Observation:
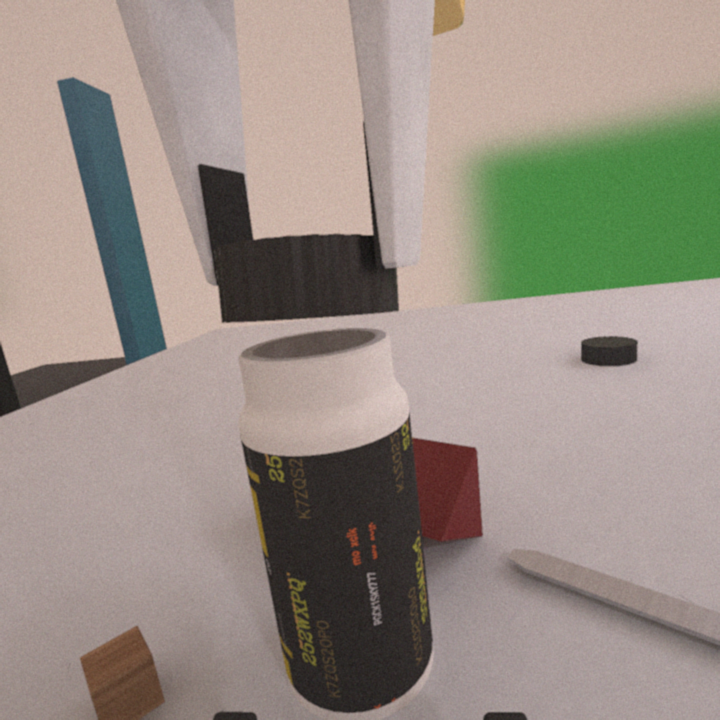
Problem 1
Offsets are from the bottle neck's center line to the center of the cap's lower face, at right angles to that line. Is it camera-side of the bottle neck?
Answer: Yes.
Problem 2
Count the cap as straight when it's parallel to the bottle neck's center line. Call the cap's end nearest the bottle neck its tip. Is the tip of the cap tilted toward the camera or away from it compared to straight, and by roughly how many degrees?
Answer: Toward the camera, 6°
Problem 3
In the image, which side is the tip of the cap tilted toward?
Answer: Left
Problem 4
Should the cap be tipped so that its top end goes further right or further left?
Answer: left
